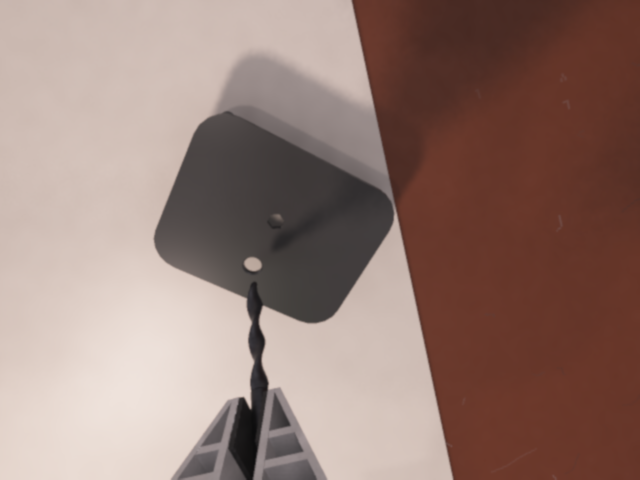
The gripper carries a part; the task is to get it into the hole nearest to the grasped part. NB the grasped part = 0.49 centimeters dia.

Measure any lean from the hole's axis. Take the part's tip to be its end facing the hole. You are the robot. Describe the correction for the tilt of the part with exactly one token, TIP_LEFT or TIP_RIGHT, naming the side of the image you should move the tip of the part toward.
TIP_RIGHT
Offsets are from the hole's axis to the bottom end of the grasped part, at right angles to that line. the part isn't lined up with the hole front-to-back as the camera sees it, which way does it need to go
forward, toward the camera
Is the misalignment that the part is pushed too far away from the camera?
Yes
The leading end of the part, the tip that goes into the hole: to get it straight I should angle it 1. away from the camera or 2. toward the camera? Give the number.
1
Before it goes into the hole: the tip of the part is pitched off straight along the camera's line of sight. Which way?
Toward the lens
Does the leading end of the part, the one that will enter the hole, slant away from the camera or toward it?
toward
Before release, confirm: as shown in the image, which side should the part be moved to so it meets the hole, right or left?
Left
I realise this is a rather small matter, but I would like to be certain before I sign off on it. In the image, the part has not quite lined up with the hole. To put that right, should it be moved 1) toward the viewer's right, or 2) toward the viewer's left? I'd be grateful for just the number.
2
